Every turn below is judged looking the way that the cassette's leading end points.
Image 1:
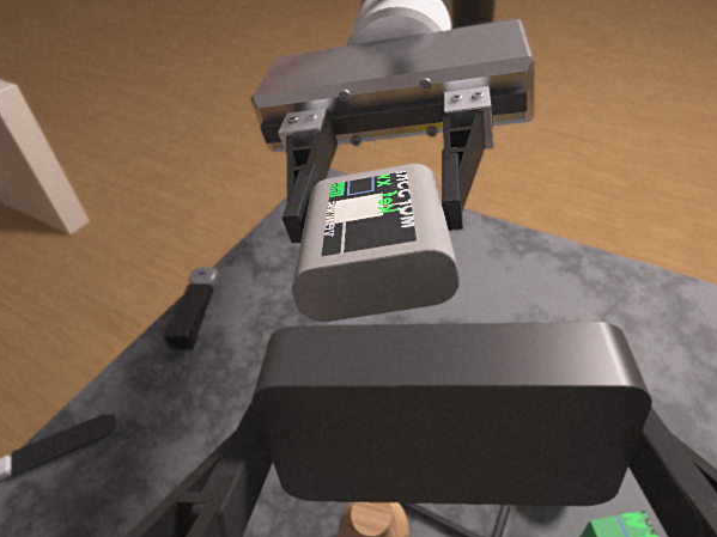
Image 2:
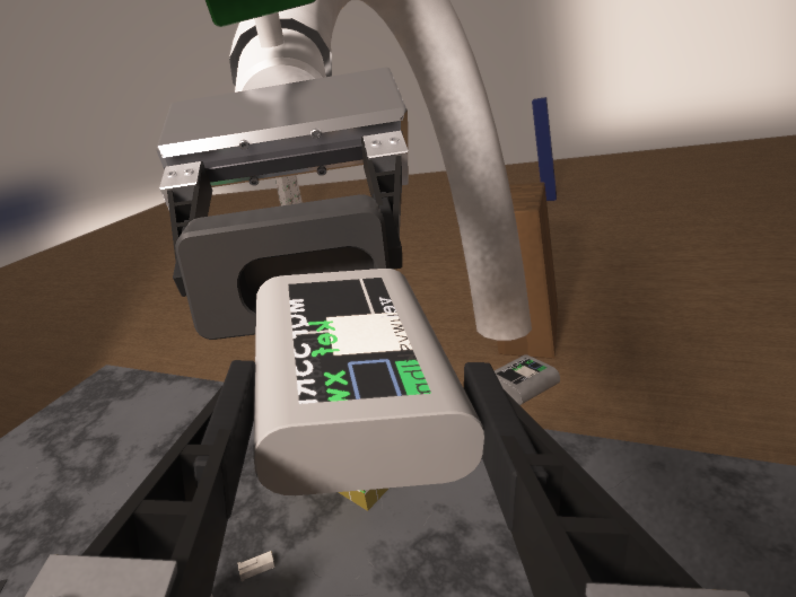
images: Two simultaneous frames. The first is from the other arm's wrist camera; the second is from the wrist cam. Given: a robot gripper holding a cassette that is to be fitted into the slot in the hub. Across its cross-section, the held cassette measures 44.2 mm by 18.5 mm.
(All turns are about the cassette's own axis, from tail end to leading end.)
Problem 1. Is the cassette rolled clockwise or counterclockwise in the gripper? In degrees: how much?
clockwise, 1°

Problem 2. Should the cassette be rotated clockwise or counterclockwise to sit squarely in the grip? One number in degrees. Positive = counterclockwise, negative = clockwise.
+1
